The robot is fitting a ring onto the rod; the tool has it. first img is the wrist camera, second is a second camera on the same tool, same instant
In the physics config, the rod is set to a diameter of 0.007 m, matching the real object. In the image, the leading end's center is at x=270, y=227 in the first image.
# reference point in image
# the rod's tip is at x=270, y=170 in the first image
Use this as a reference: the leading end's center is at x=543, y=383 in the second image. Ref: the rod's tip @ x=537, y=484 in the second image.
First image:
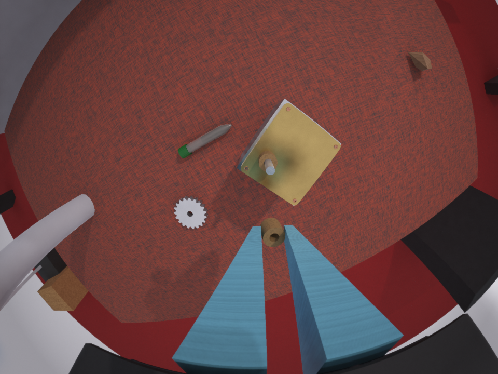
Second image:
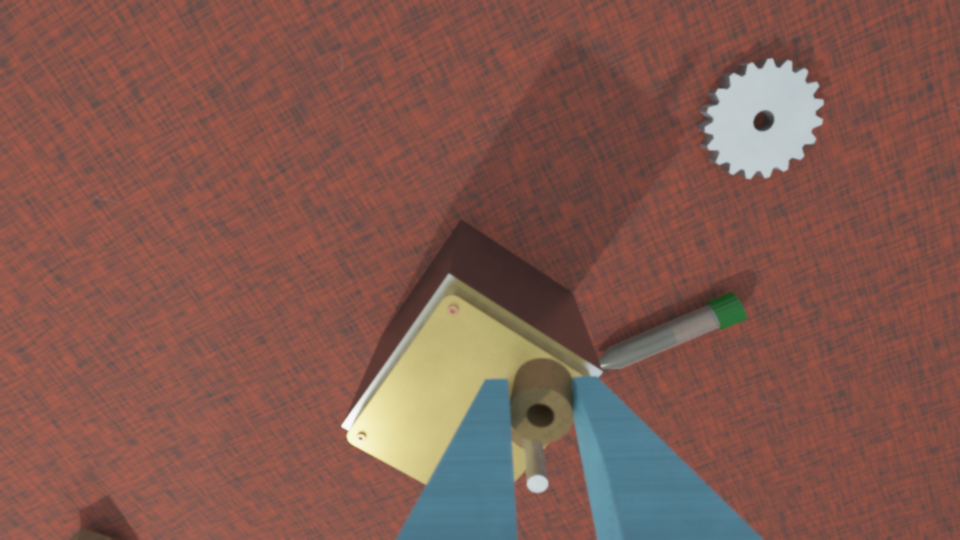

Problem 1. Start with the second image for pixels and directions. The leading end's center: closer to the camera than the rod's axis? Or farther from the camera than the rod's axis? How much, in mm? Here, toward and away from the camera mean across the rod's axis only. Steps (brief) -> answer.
The second image: leading end at x=543, y=383, rod at x=537, y=484
The first image: leading end at x=270, y=227, rod at x=270, y=170
Let g be the gap along the axis, d the offset away from the second image's camera, and s the offset to the right in the second image
s ≈ 6.0 mm
In the second image it looks -26.9 mm out along the axis: 0.66 g + 0.75 d - 0.02 s = -26.9
In the first image it looks 43.1 mm out along the axis: 0.26 g - 0.95 d - 0.15 s = 43.1
Solving: g = 9.2 mm, d = -43.8 mm
So: closer, 43.8 mm
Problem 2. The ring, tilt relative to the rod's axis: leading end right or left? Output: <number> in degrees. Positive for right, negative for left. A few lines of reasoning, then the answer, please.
Leading end at x=543, y=383
10 mm back along its center line: x=541, y=403
If it were straight, that would be at x=546, y=402
The difference has a component of 5.1 px left
At about 3.67 px/mm, that's 5.1 / 3.67 = 1.4 mm
Its rear end leans asin(1.4 / 10) = 8° that way, so its leading end points right
So: +8
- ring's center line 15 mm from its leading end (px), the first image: x=274, y=237
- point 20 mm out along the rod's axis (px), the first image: x=272, y=178
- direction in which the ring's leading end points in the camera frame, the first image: [-0.12, -0.32, 0.94]
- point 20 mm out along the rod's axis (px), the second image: x=542, y=531
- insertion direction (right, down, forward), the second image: [0.02, -0.33, 0.94]
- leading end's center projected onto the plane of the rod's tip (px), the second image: x=540, y=367
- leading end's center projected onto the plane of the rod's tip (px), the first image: x=269, y=221
